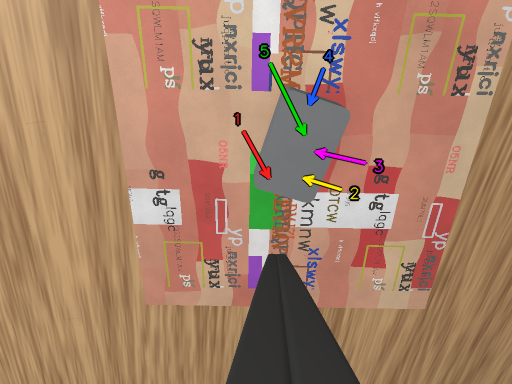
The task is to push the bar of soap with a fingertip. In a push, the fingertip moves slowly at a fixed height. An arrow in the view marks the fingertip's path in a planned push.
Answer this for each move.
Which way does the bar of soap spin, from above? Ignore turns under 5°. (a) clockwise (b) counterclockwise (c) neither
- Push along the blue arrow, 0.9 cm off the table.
c
